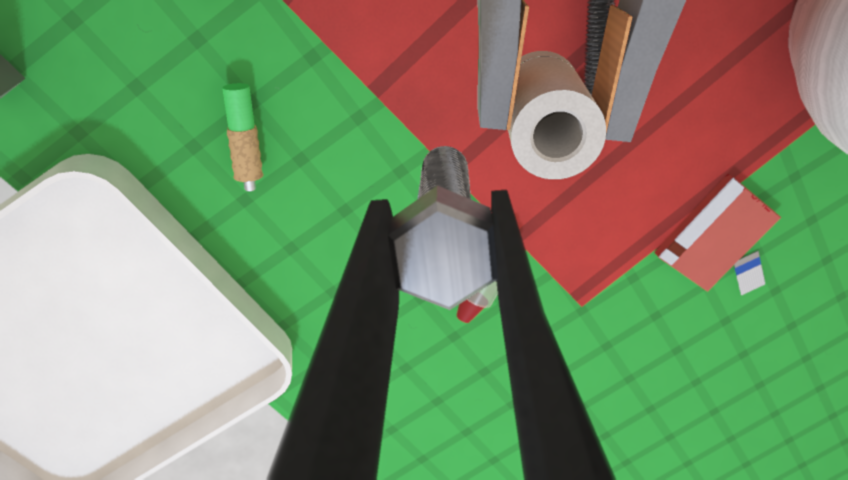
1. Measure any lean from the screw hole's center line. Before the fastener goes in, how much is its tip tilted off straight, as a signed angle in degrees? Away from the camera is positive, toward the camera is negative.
+6°

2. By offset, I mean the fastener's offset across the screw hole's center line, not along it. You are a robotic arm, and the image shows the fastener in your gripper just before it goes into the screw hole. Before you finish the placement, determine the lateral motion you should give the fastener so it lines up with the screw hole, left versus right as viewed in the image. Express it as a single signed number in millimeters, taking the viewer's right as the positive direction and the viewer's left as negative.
+30 mm

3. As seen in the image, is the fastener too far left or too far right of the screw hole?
Too far left

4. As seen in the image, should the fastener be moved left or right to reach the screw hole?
Right
